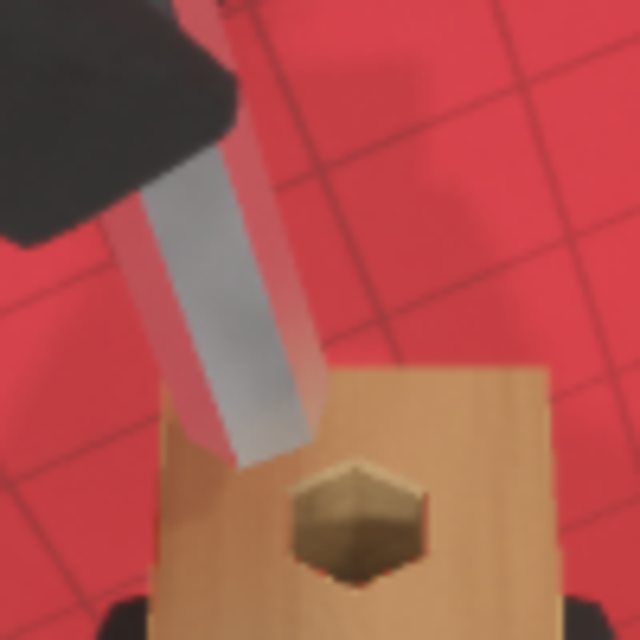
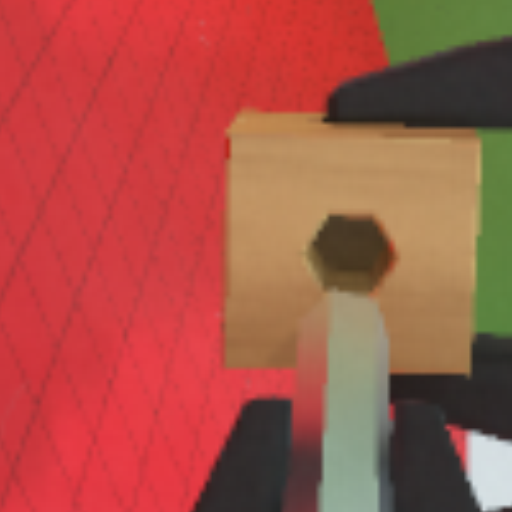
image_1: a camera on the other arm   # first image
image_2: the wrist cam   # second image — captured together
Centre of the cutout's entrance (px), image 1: (355, 521)
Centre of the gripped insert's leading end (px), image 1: (259, 411)
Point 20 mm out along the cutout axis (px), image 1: (355, 265)
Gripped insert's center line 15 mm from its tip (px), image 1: (187, 205)
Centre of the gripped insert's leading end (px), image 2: (344, 328)
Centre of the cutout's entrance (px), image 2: (349, 255)
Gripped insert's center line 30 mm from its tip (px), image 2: (339, 490)
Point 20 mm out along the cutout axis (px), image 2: (350, 297)
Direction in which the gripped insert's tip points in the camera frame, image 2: [-0.01, -0.49, 0.87]
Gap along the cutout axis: 9 mm
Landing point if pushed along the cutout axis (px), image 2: (344, 308)
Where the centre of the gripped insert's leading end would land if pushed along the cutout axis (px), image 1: (264, 516)
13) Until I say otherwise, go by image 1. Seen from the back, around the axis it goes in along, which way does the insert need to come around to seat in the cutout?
Counterclockwise
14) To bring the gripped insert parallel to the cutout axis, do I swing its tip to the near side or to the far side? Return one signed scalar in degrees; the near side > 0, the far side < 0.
-1
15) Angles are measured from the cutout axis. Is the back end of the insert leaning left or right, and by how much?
Left, 11°
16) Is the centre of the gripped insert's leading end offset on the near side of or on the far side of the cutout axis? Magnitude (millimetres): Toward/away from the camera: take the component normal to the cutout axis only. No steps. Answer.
Far side, 1 mm
